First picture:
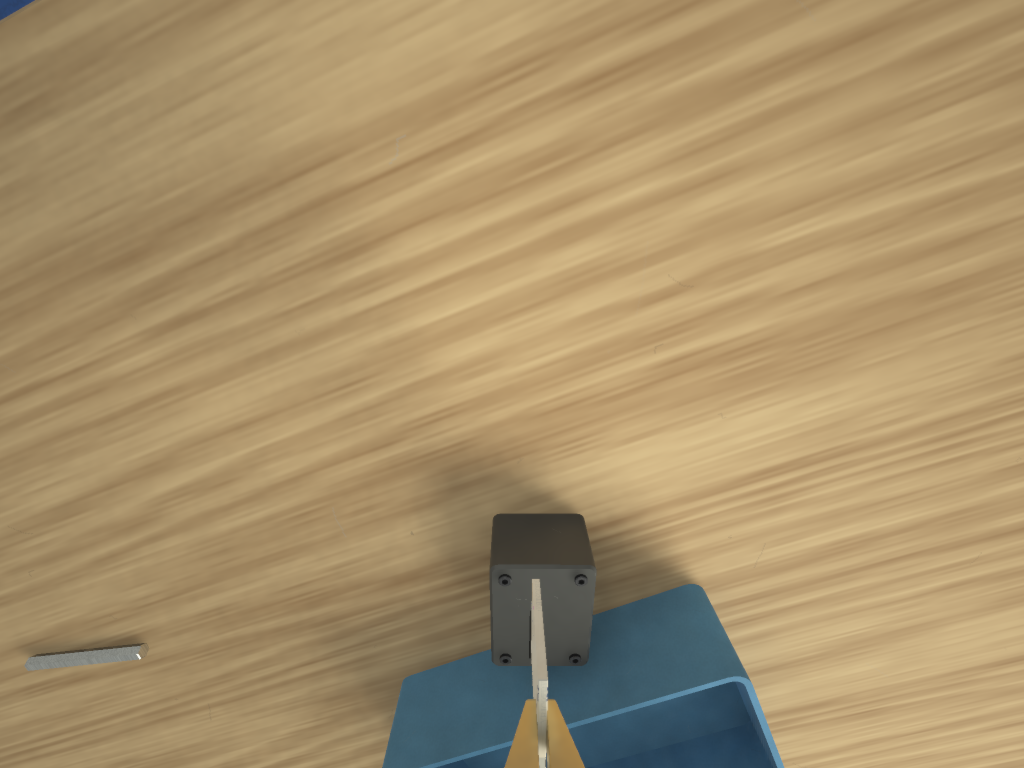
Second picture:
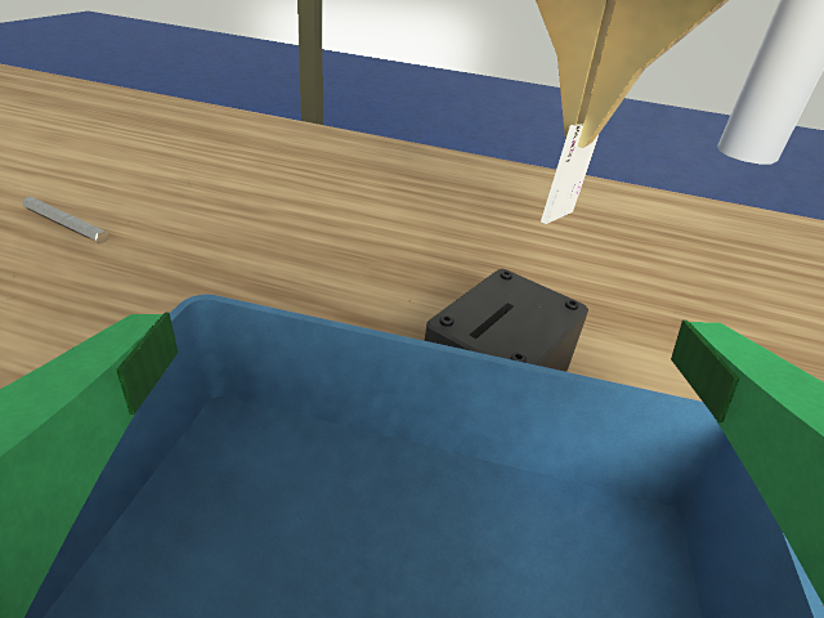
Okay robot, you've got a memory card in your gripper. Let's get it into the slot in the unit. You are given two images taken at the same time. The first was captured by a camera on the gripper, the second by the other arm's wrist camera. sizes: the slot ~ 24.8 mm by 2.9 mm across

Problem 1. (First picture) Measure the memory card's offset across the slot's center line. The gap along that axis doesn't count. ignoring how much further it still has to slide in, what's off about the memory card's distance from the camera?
it's too close
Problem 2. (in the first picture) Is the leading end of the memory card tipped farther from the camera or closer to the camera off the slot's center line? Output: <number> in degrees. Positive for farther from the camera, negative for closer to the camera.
8.0
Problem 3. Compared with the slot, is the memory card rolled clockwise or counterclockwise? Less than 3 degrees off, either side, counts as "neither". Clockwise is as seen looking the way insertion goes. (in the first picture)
neither
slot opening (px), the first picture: (533, 635)
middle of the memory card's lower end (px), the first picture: (535, 615)
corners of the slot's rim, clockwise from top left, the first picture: (529, 610), (537, 610), (536, 658), (528, 658)
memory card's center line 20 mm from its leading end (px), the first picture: (539, 676)
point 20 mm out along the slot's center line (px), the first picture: (535, 689)
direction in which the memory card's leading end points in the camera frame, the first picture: [0.01, -0.23, 0.97]
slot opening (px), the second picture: (492, 320)
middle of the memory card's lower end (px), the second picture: (557, 217)
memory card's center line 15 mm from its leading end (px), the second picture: (570, 175)
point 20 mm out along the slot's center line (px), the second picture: (504, 268)
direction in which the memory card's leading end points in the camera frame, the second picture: [-0.17, 0.86, 0.49]
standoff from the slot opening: 24 mm
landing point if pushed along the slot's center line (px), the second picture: (541, 274)
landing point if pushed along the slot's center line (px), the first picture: (531, 553)
